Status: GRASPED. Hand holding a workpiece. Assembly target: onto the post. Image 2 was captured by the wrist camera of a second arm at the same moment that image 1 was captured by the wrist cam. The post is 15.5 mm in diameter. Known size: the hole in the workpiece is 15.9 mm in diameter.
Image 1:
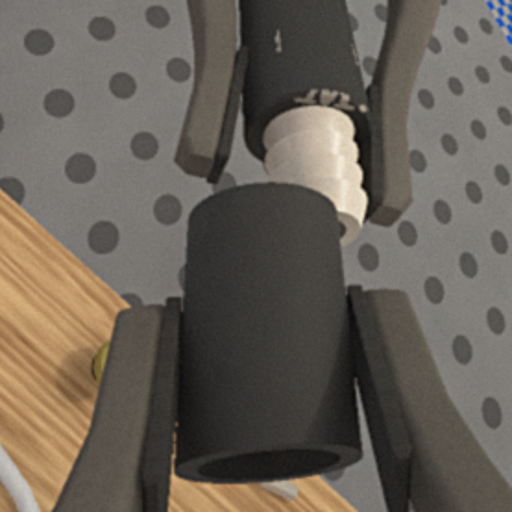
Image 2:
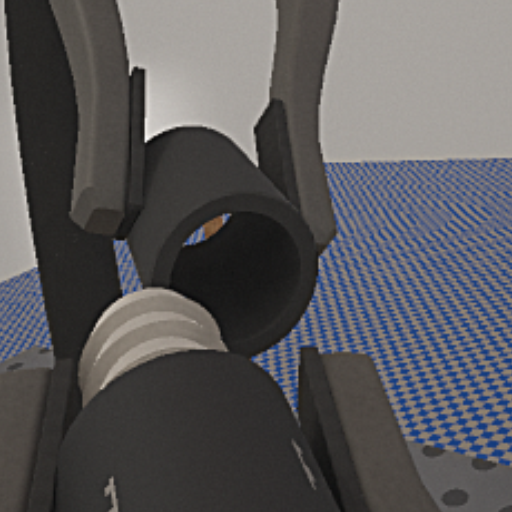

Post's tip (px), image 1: [321, 232]
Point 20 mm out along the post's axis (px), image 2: [122, 247]
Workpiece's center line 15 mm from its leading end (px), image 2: [206, 227]
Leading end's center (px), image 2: [236, 278]
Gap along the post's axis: 0.0014 m
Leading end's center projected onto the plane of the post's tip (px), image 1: [262, 208]
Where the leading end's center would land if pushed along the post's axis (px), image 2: [240, 285]
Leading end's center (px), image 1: [263, 217]
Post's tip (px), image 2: [146, 338]

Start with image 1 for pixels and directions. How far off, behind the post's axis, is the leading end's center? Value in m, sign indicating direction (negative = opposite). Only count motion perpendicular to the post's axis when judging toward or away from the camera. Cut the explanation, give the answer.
-0.0086

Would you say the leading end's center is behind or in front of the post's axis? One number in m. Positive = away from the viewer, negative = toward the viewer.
-0.0086
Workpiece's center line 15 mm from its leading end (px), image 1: [266, 335]

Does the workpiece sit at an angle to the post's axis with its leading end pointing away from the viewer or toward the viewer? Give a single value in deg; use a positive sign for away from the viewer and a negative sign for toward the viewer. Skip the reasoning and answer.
-5.2

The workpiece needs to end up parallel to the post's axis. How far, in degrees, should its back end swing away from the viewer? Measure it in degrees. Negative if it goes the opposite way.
-5.2
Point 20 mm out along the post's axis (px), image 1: [339, 381]

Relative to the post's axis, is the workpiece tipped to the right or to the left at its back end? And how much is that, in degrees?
2.0° left

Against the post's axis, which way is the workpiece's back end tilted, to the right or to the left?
Left

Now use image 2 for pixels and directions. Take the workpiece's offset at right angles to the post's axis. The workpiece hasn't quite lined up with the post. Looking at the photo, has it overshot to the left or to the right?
It has overshot to the right.

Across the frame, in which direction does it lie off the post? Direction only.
right
